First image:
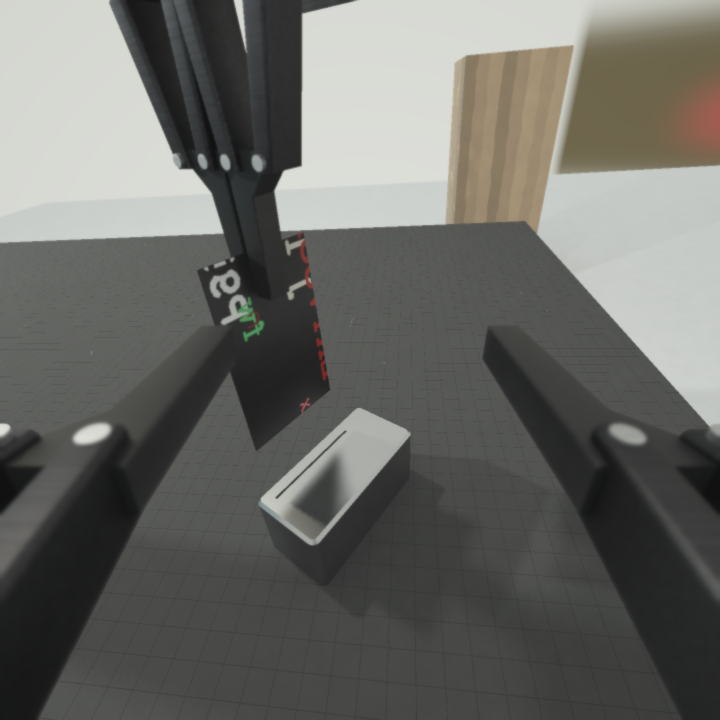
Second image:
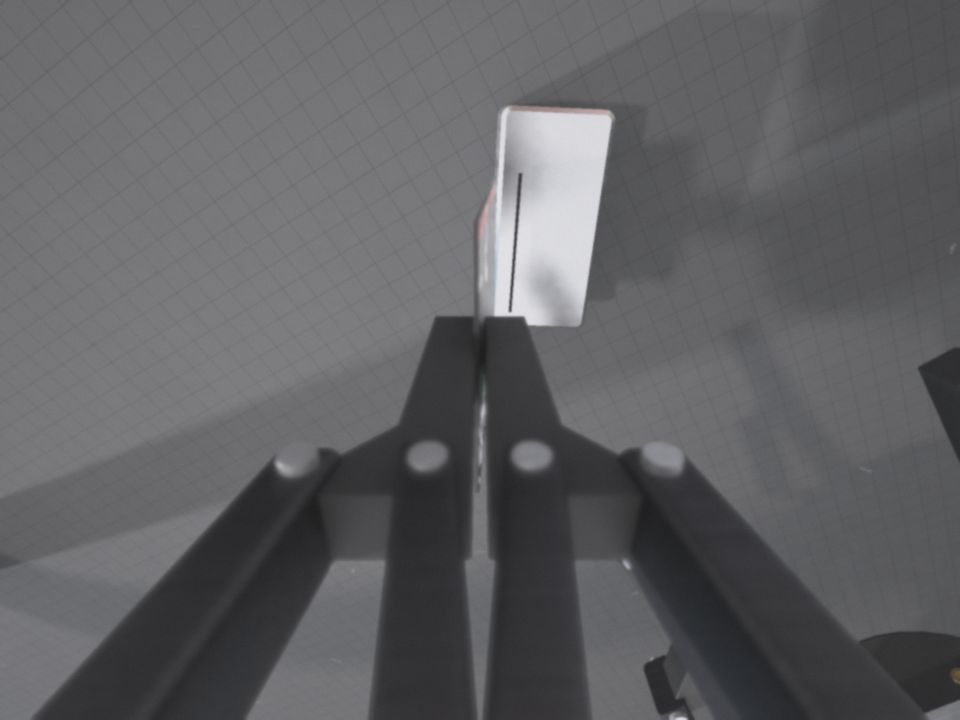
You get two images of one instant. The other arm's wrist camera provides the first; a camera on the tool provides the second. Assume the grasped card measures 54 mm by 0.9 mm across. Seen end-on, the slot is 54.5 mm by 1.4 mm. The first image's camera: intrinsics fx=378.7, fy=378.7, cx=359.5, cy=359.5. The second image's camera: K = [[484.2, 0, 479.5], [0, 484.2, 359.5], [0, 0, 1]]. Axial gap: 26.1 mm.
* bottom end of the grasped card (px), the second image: [494, 260]
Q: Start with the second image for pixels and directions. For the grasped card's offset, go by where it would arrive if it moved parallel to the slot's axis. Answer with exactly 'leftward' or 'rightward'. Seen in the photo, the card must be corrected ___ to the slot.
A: rightward
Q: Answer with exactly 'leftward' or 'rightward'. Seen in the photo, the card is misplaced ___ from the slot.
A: leftward
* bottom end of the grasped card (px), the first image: [296, 417]
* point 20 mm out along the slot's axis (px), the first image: [308, 435]
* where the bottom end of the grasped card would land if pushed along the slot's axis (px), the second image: [492, 241]
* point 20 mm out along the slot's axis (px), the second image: [518, 261]
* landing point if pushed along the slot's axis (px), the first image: [304, 452]
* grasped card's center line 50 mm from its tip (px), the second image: [486, 309]
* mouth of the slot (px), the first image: [313, 461]
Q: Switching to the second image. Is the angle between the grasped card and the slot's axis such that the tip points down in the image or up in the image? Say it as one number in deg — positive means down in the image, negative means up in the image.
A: 2.3
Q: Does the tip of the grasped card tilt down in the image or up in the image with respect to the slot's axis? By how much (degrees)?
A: down, 2.3°
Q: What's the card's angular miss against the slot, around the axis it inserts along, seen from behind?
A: 2.4 degrees counterclockwise
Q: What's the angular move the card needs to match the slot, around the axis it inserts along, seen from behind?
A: 2.4 degrees clockwise
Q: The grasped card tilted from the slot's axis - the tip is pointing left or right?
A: right
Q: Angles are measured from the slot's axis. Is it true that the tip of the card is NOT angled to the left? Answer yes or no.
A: yes
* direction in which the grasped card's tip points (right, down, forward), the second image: [0.06, -0.43, 0.90]
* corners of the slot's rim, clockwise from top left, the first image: [276, 496], [344, 431], [345, 432], [278, 497]
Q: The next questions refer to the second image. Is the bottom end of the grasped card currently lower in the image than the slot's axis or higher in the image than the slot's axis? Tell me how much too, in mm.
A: higher, 2 mm
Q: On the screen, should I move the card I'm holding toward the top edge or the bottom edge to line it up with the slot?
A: bottom
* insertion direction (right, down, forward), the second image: [0.00, -0.46, 0.89]
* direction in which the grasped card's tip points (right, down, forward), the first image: [0.10, 0.85, 0.51]
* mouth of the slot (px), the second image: [514, 247]
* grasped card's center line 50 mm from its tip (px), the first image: [275, 330]
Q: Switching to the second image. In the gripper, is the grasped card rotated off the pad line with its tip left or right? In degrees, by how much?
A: right, 3.6°
